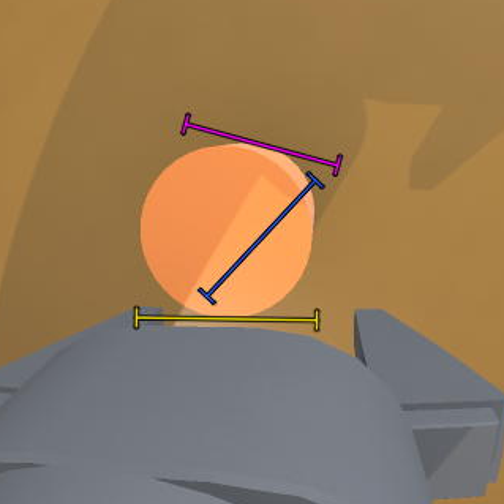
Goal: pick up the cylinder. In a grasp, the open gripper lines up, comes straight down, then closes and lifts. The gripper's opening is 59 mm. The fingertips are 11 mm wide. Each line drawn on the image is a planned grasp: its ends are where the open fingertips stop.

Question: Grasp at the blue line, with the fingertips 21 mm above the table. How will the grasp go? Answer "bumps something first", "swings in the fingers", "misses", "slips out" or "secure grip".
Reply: secure grip
